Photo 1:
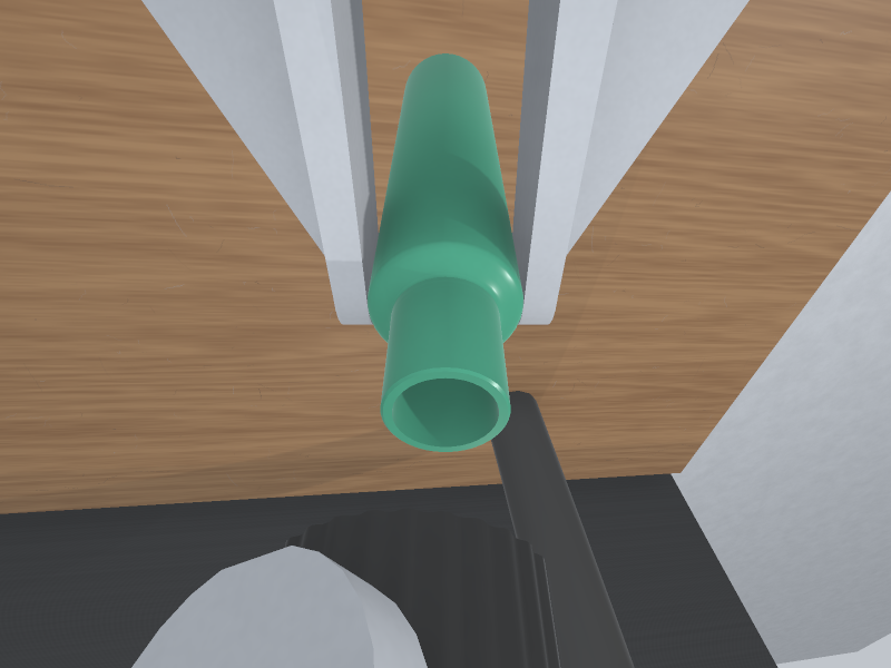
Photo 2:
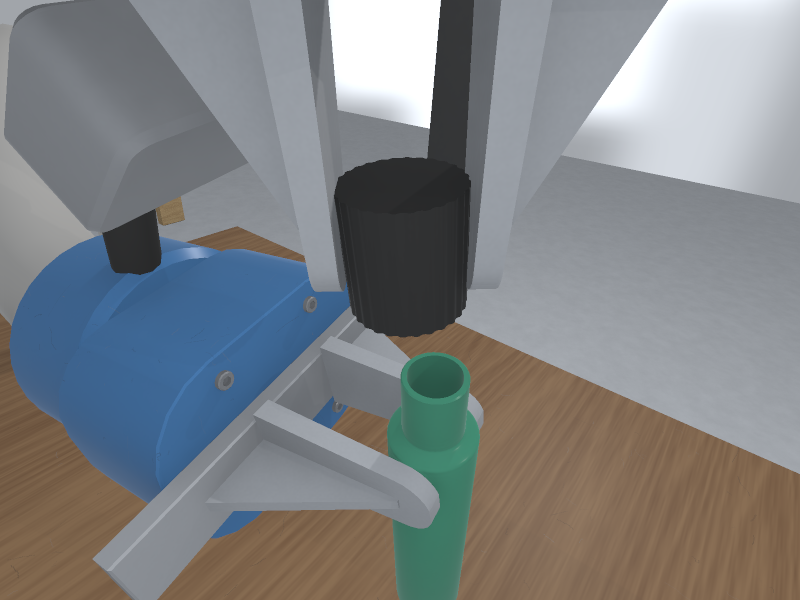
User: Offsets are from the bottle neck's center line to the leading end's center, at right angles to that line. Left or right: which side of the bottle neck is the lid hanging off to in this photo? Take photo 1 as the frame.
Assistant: left
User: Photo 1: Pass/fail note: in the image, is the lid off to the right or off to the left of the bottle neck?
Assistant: Off to the left
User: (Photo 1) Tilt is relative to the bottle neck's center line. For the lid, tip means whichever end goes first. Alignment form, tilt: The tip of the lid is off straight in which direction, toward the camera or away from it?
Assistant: The tip is off straight by 3° away from the camera.
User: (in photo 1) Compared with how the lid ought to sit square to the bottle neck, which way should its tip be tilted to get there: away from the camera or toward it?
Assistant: Toward it
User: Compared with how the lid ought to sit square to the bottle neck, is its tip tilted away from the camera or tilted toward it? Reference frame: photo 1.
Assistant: Away from the camera
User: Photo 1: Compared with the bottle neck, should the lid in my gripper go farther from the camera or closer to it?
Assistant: It should go farther from the camera.
